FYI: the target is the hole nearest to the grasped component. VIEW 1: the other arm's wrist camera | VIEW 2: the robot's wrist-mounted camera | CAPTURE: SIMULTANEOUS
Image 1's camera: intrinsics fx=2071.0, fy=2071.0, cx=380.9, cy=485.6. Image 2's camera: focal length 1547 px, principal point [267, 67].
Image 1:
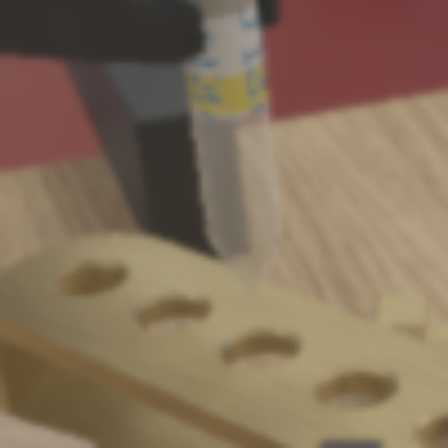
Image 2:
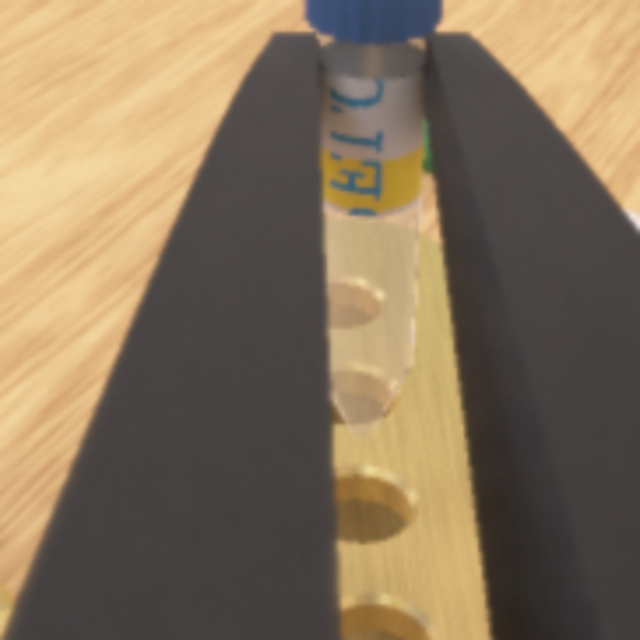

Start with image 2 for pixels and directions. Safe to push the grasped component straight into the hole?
Yes. It's lined up and straight, so guide it straight in.
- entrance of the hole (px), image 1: [259, 347]
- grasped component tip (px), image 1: [252, 289]
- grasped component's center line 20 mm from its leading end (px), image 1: [236, 161]
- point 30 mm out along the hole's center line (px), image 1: [236, 158]
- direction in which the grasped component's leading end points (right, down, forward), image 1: [0.08, 0.84, 0.54]
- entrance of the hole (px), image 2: [359, 502]
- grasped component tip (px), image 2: [361, 429]
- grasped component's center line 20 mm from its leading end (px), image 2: [365, 265]
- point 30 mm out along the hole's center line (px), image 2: [365, 261]
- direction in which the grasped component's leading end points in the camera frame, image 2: [0.00, 0.91, 0.41]
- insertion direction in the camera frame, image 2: [0.01, 0.91, 0.41]
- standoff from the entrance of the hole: 10 mm
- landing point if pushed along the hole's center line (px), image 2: [359, 502]
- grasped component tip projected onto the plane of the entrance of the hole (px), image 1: [259, 347]
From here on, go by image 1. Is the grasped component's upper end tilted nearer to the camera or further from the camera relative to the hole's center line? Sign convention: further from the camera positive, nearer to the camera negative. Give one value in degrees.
0
